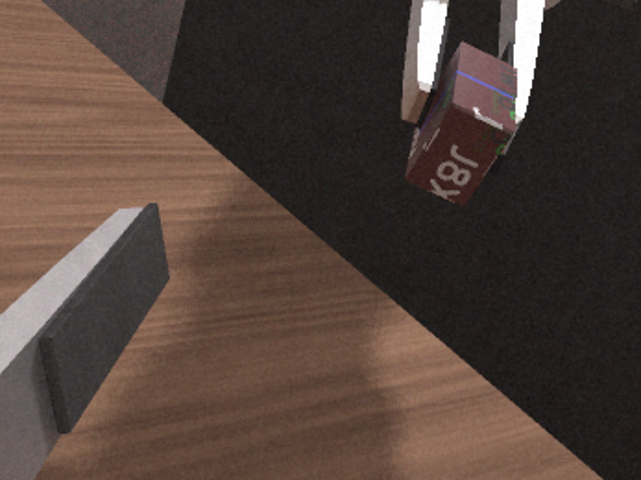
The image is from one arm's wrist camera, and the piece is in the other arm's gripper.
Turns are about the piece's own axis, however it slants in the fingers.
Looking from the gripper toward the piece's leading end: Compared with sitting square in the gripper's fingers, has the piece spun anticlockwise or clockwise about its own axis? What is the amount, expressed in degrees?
Anticlockwise, 7°
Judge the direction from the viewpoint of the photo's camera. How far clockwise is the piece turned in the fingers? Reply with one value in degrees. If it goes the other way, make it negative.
7
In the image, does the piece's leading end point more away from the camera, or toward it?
Toward
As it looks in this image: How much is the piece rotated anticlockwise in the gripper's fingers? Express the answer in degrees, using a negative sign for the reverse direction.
-7
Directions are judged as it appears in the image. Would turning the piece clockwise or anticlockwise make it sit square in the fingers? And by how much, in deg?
Anticlockwise, 7°
